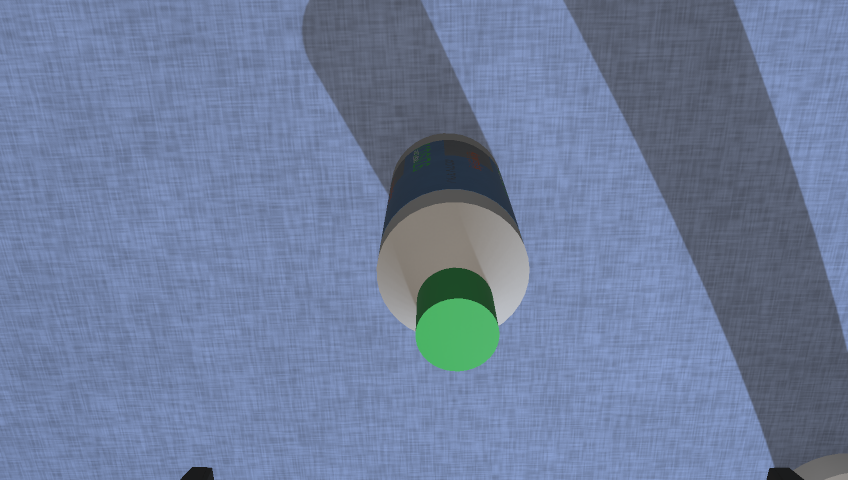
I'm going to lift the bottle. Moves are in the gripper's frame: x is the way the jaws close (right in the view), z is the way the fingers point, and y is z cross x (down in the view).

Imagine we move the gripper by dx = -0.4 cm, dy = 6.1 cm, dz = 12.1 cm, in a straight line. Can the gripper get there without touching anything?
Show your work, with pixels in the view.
Path of the gripper's tip: (489, 477) to (446, 375)
Height above the table: 26.0 cm to 13.9 cm
Nothing is in the way.
Answer: Yes.

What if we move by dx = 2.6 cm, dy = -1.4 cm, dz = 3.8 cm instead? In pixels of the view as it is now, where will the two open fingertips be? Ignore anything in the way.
(378, 302) and (819, 302)

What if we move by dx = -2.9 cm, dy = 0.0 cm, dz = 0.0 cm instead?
(46, 476) and (596, 477)

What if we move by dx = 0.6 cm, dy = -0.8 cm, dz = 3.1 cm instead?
(282, 343) and (735, 342)

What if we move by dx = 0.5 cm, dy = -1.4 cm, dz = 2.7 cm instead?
(268, 325) and (739, 324)

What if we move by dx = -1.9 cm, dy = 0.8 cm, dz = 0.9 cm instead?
(136, 473) and (636, 473)
